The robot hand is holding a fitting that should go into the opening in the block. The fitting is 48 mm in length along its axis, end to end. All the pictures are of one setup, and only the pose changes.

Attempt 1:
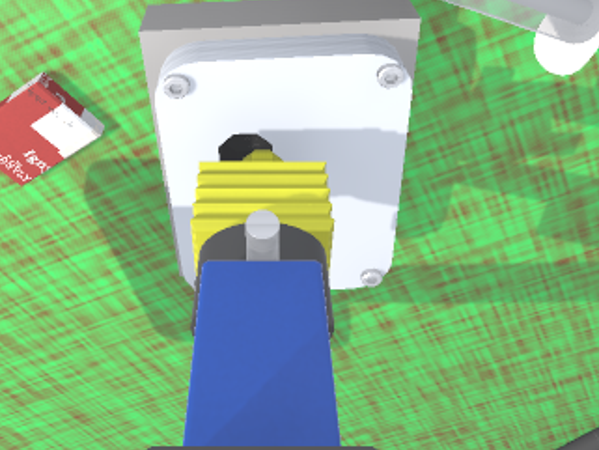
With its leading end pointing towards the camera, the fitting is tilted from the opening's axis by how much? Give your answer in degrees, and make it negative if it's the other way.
2
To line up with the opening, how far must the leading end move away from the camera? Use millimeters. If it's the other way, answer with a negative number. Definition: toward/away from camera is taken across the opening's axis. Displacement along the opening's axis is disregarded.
1.5
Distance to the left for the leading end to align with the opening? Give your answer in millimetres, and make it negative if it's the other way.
3.8
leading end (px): (262, 163)

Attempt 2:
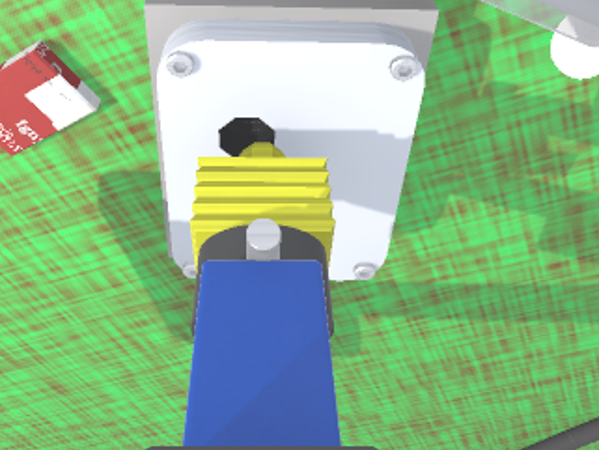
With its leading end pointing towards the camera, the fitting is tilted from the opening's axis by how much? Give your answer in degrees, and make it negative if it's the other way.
5
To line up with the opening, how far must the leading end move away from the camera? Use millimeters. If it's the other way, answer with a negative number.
-1.7
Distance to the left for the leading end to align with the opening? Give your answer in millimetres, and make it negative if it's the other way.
3.5
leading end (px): (262, 155)

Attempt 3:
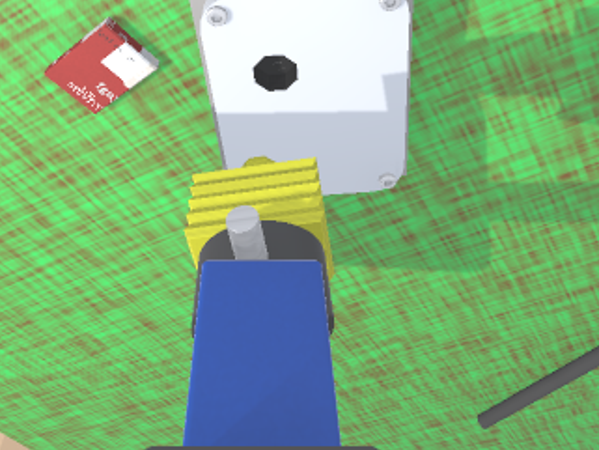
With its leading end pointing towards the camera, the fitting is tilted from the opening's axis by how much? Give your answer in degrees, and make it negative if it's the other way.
-4
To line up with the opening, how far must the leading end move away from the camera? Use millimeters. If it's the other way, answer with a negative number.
-0.4
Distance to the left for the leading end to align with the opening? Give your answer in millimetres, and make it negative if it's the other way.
-4.2
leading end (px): (259, 170)

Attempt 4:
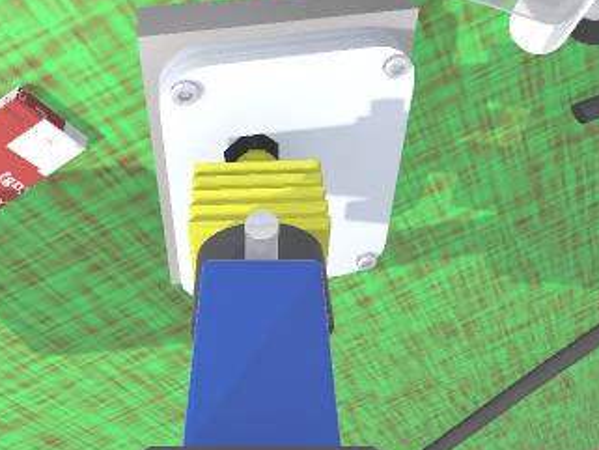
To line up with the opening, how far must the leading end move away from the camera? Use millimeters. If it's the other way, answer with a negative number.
-0.2
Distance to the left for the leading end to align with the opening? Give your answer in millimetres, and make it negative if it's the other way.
0.6
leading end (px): (256, 163)

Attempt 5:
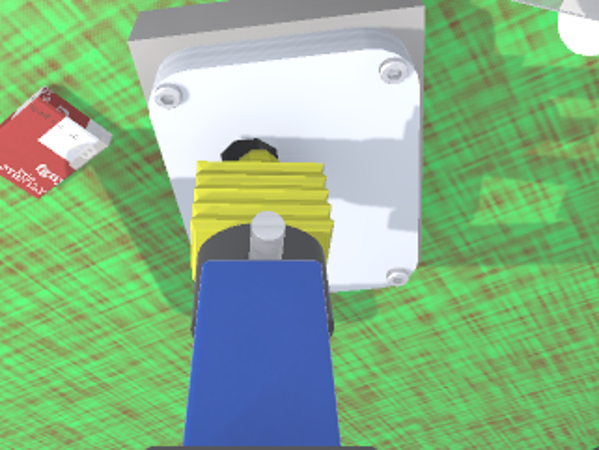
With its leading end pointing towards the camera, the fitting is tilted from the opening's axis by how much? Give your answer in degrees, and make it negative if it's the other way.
0
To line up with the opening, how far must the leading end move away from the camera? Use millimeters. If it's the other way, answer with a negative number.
-0.9
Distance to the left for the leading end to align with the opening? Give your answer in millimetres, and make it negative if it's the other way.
1.9
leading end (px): (258, 164)

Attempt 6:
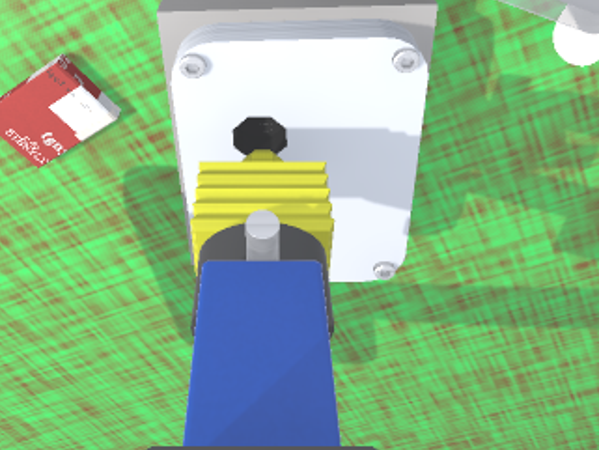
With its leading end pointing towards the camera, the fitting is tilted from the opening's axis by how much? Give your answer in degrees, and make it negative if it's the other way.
3
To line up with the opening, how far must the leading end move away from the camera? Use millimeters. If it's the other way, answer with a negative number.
-1.8
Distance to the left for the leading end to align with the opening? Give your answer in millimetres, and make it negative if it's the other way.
0.6
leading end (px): (262, 163)

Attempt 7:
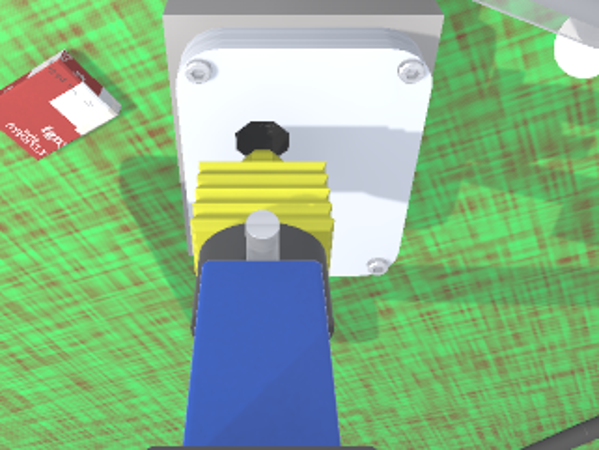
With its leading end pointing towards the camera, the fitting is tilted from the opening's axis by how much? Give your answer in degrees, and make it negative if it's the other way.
0
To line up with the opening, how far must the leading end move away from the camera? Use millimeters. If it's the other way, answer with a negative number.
0.0
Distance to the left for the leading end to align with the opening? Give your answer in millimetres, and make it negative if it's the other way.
0.0
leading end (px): (262, 163)

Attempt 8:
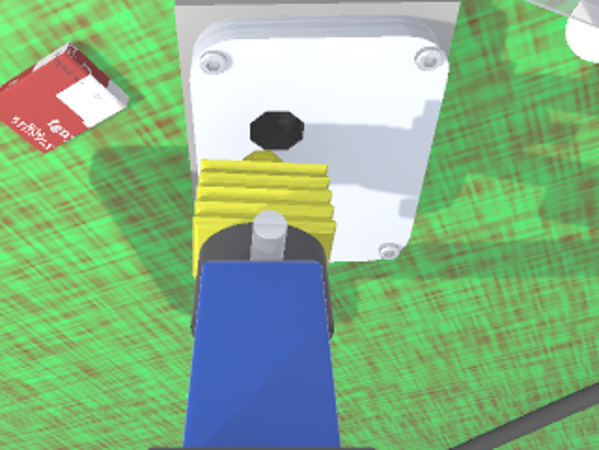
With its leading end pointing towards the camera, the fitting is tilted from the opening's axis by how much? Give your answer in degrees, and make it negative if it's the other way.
-2
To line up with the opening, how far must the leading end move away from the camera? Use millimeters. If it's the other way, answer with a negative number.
-2.7
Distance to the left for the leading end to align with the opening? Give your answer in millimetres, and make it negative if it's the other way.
-3.8
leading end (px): (262, 164)
